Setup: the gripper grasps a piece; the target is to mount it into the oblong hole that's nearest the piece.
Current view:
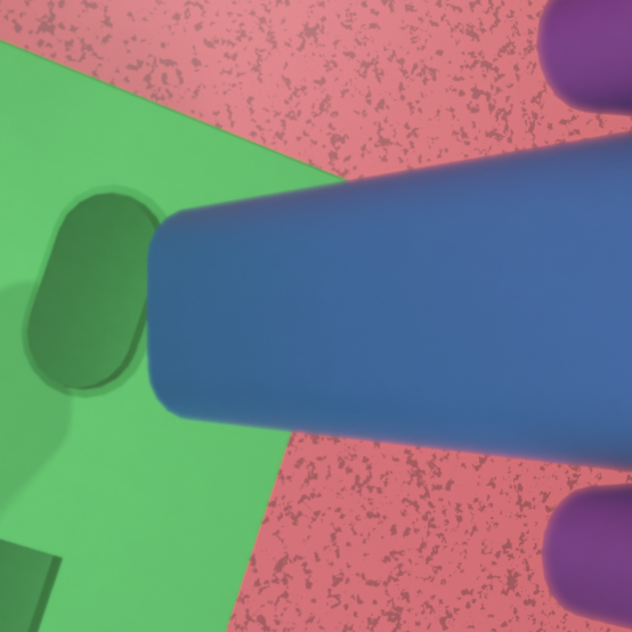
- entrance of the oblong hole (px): (99, 291)
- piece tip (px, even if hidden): (192, 314)
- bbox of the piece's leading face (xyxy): [150, 217, 233, 411]
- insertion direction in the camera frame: [-0.25, -0.04, 0.97]
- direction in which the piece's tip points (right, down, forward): [-0.41, 0.02, 0.91]
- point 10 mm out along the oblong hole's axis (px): (125, 293)
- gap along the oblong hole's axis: 26 mm
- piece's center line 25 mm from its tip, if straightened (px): (302, 326)
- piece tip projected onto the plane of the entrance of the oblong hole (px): (115, 305)
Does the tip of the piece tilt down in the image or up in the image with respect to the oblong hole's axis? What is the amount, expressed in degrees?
4 degrees down
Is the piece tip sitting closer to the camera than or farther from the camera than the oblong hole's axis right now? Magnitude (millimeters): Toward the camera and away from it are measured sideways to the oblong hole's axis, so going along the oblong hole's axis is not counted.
2 mm farther
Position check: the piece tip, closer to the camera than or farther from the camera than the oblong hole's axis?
farther
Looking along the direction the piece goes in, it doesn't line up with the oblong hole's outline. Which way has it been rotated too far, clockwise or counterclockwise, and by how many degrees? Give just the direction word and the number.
counterclockwise 18
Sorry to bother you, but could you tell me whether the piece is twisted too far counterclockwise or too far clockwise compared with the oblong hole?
Counterclockwise
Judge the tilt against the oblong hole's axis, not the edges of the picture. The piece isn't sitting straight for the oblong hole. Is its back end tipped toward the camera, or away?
Away
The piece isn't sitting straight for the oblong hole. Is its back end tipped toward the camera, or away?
Away
